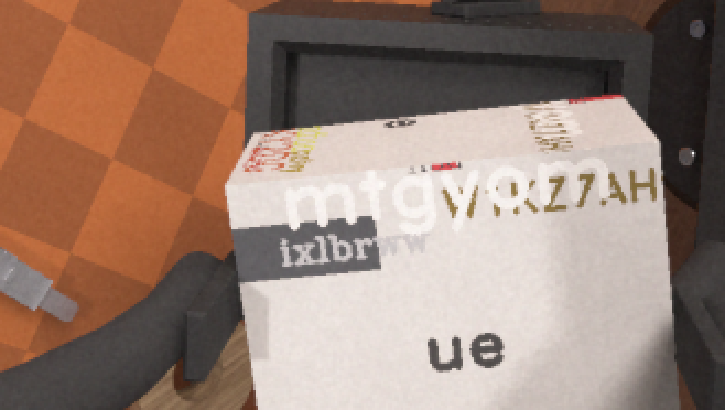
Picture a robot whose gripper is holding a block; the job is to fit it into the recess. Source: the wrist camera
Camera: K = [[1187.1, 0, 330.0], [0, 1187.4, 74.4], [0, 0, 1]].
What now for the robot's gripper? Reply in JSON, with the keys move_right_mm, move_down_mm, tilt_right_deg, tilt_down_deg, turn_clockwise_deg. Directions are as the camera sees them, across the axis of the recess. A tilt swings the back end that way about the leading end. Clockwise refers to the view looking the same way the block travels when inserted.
{"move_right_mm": -2.6, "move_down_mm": -1.9, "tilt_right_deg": -3, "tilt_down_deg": -4, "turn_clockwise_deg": 9}
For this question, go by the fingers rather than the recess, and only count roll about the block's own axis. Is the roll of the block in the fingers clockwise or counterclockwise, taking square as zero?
Counterclockwise
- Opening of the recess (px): (438, 182)
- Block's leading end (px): (449, 244)
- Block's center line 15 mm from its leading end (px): (452, 283)
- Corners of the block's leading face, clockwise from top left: (253, 133), (621, 94), (642, 353), (289, 384)
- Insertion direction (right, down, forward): [0.12, -0.13, 0.98]
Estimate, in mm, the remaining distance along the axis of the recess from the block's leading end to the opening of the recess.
Can't tell exactly from nearly end-on: roughly 17 to 37 mm. A side view would settle it.
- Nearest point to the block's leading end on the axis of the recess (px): (431, 230)
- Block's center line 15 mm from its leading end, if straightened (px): (446, 276)
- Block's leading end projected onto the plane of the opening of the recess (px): (453, 194)
